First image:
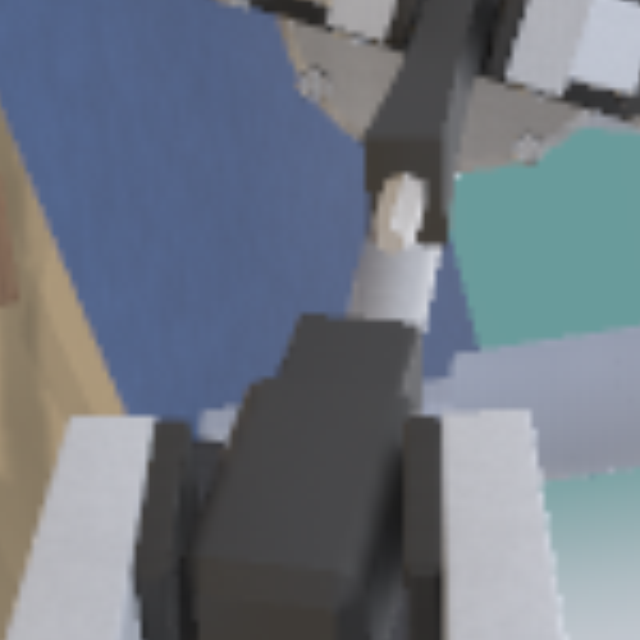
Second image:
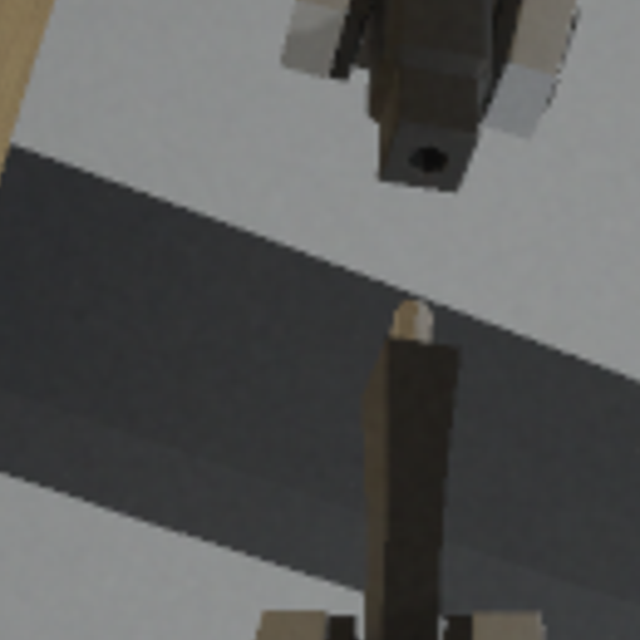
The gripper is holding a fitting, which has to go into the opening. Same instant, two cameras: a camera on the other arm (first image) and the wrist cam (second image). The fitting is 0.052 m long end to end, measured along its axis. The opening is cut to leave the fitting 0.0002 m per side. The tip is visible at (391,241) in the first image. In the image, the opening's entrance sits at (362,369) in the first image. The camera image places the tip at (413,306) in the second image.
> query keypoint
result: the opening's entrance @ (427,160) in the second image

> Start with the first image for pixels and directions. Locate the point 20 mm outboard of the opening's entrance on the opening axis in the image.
(410,221)

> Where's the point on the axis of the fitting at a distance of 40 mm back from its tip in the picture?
(458,10)

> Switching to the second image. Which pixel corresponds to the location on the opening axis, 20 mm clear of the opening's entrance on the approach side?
(425,315)

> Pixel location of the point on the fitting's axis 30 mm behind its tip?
(401,598)

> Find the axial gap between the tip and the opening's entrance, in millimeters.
21.6 mm

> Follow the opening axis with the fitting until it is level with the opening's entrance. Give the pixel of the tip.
(416,137)

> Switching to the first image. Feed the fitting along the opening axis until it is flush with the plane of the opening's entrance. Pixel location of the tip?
(337,401)

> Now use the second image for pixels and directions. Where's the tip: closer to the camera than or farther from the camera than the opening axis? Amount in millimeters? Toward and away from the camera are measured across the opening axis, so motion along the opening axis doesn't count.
closer, 3.5 mm

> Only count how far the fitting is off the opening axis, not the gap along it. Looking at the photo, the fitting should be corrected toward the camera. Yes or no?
No

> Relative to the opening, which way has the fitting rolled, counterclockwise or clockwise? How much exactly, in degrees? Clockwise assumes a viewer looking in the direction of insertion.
Unclear from this view: somewhere between 8 degrees clockwise and 28 degrees counterclockwise. I'd look again from closer, or from another side.

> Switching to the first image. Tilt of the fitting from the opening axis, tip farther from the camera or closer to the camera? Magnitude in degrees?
farther, 1 degree
